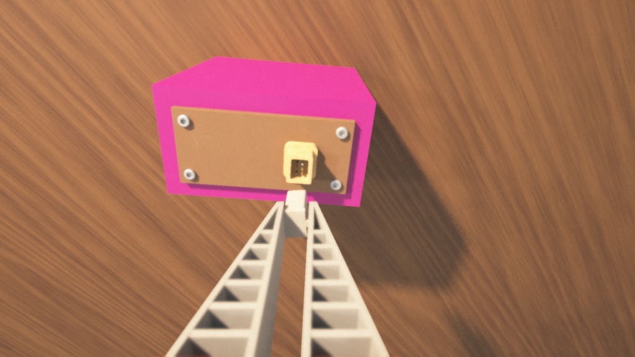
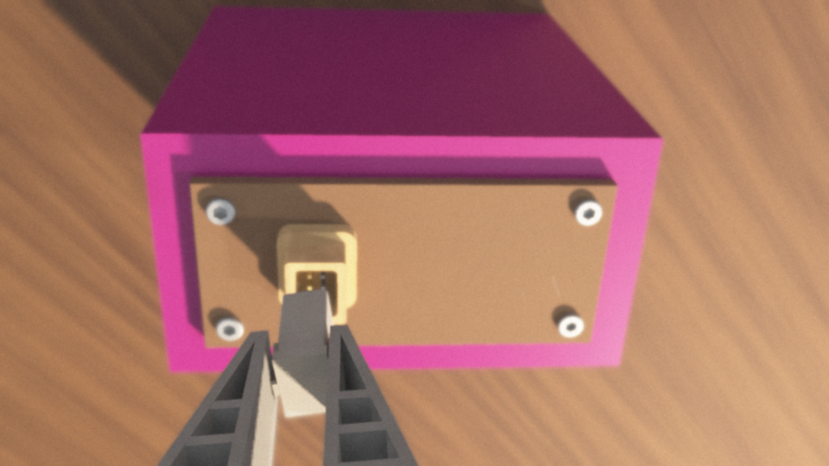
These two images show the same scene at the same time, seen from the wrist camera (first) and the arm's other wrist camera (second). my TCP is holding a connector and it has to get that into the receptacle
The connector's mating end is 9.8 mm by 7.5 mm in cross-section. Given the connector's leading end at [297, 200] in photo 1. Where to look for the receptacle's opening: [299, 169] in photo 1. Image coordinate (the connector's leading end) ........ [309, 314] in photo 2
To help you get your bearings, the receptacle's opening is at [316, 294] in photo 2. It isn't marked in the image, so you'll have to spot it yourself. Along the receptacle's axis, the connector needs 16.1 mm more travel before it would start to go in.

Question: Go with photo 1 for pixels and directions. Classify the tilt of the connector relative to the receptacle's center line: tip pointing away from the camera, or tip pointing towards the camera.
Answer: Away
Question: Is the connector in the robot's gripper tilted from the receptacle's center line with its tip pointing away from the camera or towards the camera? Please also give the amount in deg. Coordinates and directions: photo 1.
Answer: Away, 2°
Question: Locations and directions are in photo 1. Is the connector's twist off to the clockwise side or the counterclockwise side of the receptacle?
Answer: counterclockwise
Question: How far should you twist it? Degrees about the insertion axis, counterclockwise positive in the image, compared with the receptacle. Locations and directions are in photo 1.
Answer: -8
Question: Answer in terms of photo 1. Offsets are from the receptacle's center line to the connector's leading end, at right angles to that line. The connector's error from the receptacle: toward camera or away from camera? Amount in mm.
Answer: Away from camera, 6 mm.
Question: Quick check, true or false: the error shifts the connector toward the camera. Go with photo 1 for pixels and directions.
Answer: False
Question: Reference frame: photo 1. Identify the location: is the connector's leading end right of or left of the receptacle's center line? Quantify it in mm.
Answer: Right, 1 mm
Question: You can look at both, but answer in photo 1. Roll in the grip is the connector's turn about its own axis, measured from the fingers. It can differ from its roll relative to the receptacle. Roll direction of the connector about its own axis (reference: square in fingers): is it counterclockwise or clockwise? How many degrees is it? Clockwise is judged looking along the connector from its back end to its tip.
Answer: Counterclockwise, 4°
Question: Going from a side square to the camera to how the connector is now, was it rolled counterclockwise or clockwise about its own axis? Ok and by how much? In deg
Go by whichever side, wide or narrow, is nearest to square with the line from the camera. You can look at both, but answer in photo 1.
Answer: Counterclockwise, 11°
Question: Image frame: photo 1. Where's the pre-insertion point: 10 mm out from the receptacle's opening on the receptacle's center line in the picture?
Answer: [298, 180]
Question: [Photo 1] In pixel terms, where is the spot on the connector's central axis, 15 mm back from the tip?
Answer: [295, 220]
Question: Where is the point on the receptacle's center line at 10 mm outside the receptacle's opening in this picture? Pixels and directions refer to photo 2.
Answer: [314, 324]
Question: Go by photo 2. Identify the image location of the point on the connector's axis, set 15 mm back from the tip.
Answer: [306, 372]
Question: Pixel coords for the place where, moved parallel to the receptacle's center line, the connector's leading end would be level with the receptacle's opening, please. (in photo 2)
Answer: [312, 265]
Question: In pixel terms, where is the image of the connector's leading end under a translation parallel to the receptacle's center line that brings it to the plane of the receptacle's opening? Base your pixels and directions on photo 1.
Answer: [300, 182]
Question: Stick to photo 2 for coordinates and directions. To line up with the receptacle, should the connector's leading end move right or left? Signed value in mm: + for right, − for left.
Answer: 1
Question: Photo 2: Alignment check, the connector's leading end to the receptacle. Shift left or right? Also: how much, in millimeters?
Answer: Right, 1 mm
